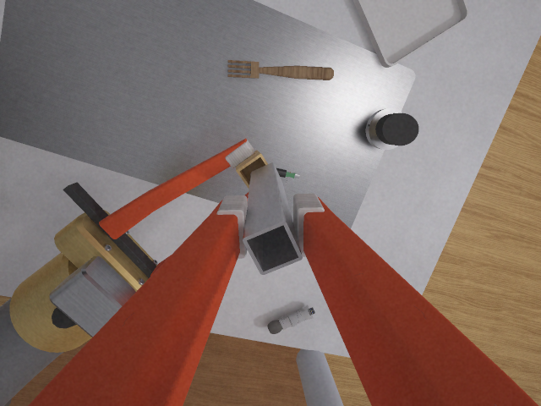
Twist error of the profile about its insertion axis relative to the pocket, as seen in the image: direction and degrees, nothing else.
clockwise 9°
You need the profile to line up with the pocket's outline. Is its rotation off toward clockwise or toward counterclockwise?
It's off toward clockwise.
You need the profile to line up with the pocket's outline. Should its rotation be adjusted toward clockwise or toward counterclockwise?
It should be adjusted toward counterclockwise.
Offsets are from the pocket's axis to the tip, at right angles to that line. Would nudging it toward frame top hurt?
No
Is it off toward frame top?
No
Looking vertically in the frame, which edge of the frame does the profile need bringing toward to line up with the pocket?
The top edge
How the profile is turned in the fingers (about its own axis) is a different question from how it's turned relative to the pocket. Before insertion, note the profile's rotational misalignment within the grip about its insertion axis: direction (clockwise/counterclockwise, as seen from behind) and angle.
Counterclockwise, 23°
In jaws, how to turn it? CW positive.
+23°
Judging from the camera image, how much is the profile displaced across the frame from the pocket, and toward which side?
5.5 mm toward the right
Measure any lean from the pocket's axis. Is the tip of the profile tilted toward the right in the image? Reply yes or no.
yes
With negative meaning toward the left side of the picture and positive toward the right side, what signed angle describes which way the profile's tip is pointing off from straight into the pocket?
+5°
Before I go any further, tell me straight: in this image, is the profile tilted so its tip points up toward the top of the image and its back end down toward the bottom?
Yes
